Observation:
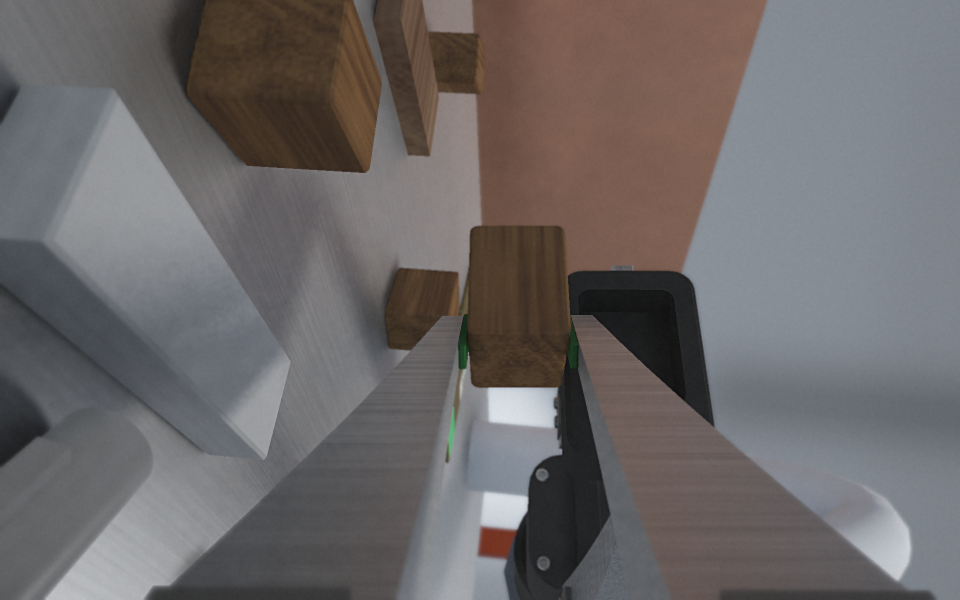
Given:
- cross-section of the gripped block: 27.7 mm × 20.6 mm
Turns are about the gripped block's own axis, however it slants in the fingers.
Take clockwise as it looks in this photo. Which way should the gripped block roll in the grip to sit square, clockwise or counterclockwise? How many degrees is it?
0°
